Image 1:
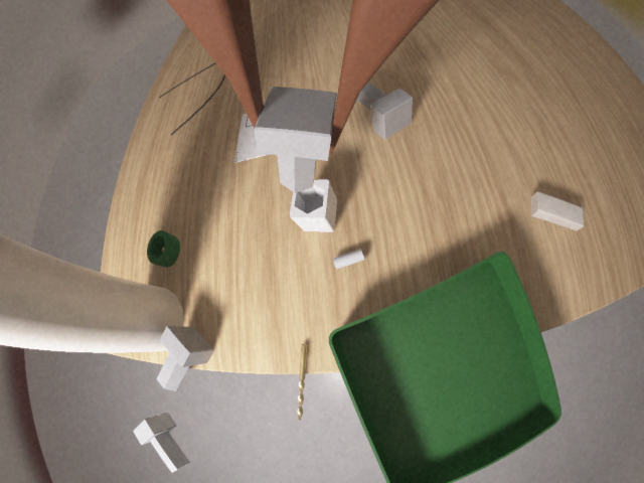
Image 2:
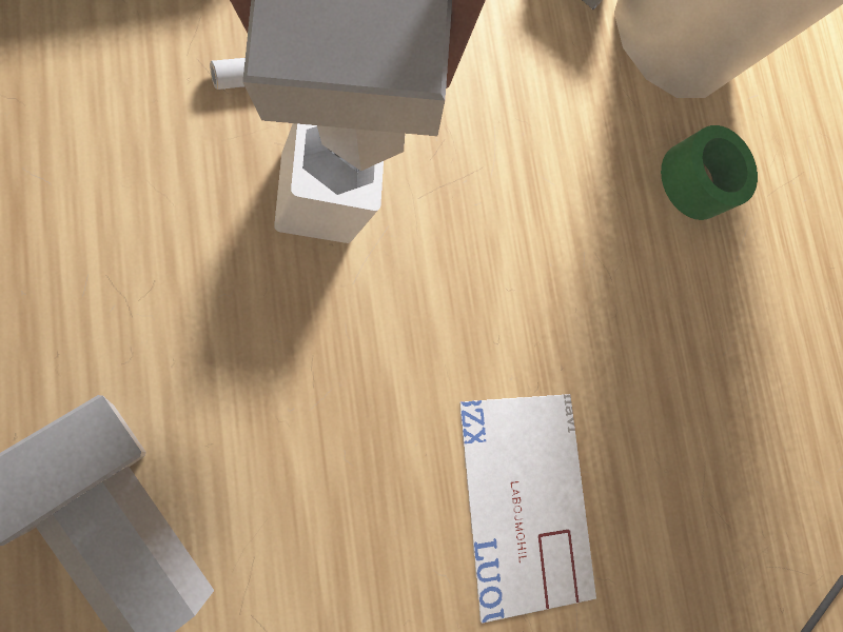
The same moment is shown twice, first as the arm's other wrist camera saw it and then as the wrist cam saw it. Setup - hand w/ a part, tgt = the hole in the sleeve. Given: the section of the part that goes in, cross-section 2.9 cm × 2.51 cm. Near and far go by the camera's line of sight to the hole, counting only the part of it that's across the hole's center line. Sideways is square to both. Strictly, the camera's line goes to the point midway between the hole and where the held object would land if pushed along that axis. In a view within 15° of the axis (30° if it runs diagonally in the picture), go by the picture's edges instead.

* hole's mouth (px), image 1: (309, 198)
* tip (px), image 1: (297, 177)
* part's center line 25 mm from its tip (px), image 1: (298, 156)
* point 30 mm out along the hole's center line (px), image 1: (298, 181)
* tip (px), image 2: (365, 125)
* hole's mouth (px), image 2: (340, 156)
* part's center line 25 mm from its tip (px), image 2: (361, 89)
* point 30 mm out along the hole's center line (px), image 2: (363, 115)
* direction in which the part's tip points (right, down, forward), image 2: [-0.05, 0.09, 0.99]
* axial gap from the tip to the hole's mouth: 30 mm
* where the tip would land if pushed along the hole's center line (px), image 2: (341, 166)
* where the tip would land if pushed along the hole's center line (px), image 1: (309, 194)
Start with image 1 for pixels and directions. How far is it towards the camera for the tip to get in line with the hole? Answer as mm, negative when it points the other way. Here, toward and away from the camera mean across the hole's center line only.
+3
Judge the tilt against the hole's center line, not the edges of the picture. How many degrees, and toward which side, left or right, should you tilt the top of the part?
19 degrees, left
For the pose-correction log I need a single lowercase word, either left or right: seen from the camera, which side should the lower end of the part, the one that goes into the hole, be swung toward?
right
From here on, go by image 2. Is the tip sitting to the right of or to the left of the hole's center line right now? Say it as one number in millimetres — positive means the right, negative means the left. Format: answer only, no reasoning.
+2
